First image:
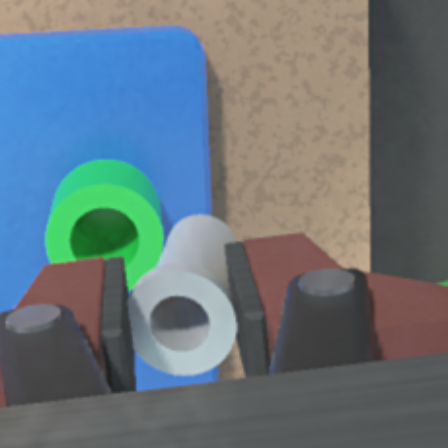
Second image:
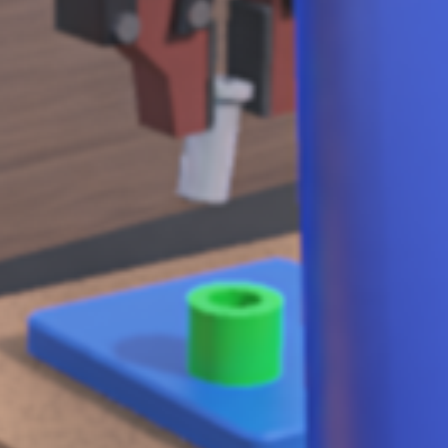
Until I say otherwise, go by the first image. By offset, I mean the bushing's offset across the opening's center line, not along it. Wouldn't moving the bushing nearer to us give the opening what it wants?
No
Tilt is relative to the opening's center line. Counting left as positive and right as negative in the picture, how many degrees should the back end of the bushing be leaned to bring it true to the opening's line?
-11°
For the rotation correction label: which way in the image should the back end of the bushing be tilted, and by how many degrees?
Right, 11°
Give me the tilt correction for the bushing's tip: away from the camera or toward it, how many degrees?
Away from the camera, 2°
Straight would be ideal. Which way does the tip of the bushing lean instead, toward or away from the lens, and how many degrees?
Toward the lens, 2°
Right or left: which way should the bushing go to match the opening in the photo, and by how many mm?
Left, 12 mm
